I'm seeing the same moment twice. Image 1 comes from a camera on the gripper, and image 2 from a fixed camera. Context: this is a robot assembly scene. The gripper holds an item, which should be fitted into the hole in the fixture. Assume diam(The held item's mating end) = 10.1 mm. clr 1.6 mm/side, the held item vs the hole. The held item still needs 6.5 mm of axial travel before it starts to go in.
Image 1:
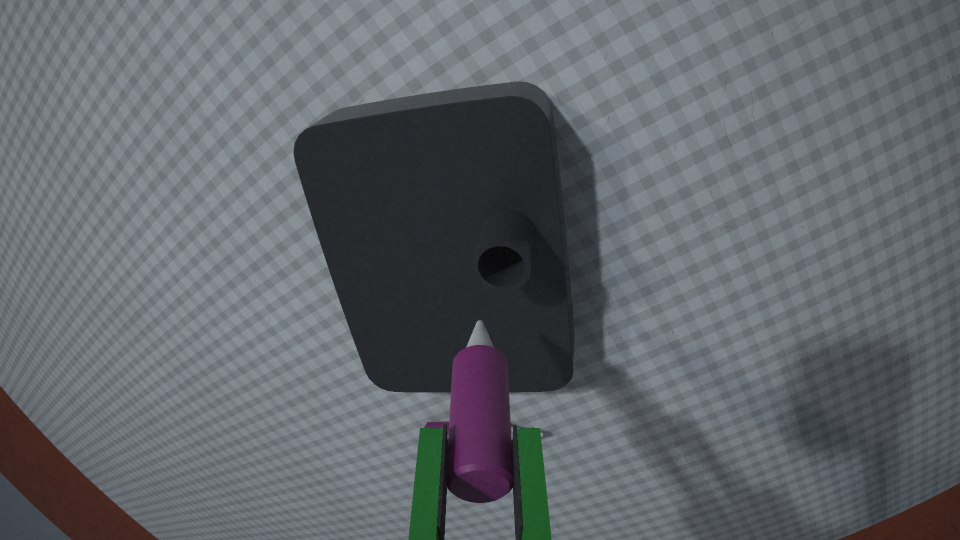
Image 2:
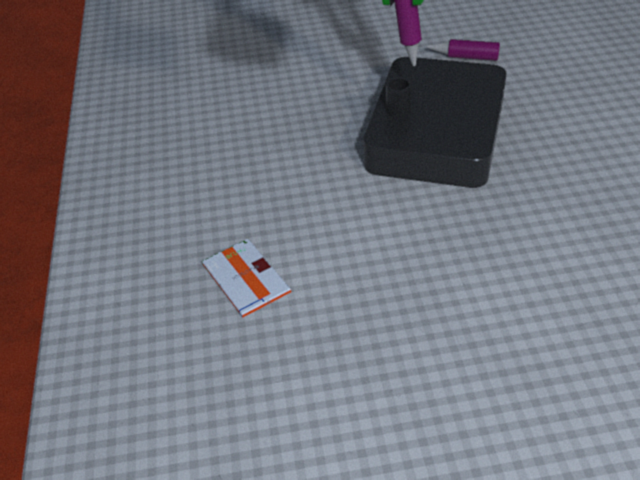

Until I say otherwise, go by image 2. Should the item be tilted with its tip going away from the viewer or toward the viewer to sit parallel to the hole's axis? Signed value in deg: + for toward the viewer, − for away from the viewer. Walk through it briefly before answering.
If it were straight, the item would be seen about 58° from end-on
It's seen about 62° from end-on
Its back end leans 62 - 58 = 4° away from the viewer, so its tip points toward the viewer
So: -4
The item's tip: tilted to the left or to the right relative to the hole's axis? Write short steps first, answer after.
Tip at [414, 65]
30 mm back along its center line: [408, 23]
If it were straight, that would be at [415, 24]
The difference has a component of 6.9 px to the left
At about 1.58 px/mm, that's 6.9 / 1.58 = 4.4 mm
Its back end leans asin(4.4 / 30) = 8° that way, so its tip points to the right
So: Right
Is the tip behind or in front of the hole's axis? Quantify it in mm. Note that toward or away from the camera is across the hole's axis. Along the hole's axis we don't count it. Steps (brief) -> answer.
Image 2: tip at [414, 65], hole at [398, 84]
Image 1: tip at [480, 323], hole at [501, 267]
Let g be the gap along the axis, d the offset away from image 2's camera, and s the offset to the right in image 2
s ≈ 9.9 mm
In image 2 it looks 12.4 mm out along the axis: 0.83 g + 0.55 d - 0.01 s = 12.4
In image 1 it looks -2.1 mm across the axis (right is positive): 0.5 d - 0.86 s = -2.1
Solving: g = 6.6 mm, d = 12.8 mm
So: Behind, 12.8 mm
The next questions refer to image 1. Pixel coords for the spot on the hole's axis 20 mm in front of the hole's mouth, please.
[491, 307]
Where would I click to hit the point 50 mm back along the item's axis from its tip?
[480, 463]
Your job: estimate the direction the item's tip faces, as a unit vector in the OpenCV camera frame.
[0.00, -0.53, 0.85]
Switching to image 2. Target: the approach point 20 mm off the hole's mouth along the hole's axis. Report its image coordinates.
[399, 57]
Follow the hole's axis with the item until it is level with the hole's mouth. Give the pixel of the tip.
[413, 73]
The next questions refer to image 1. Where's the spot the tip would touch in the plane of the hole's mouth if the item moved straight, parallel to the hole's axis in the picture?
[483, 310]
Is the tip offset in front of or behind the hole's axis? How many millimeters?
Behind, 16.1 mm
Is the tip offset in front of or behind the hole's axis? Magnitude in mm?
Behind, 16.1 mm
